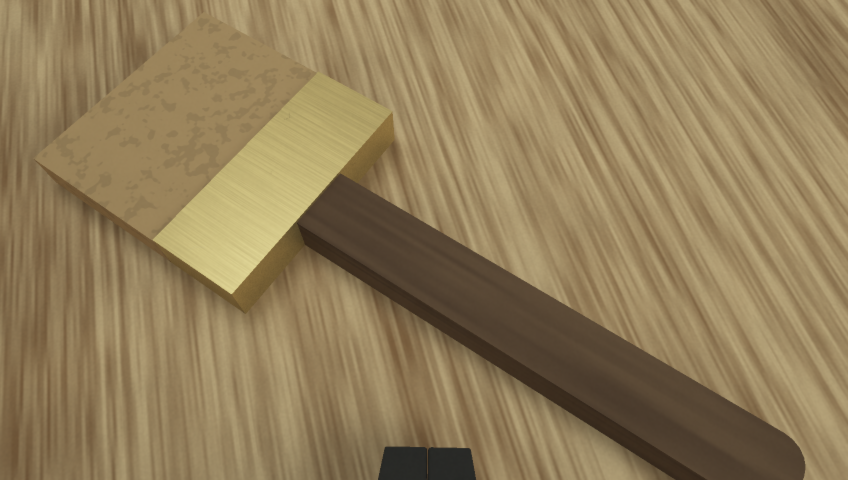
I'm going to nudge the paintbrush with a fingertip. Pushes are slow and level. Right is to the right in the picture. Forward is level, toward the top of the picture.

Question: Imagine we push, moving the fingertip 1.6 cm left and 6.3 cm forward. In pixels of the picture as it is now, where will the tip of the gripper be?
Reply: (365, 219)

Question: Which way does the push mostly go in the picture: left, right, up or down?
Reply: up

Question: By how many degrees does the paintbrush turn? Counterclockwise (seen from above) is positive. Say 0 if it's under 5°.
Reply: 15

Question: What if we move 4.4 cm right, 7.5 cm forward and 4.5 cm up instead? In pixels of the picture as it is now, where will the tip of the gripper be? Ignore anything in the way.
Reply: (636, 62)

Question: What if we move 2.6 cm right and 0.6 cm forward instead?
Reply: (547, 443)

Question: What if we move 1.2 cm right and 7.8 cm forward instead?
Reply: (471, 171)

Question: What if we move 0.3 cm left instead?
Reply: (414, 472)

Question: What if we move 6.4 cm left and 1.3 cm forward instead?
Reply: (144, 413)
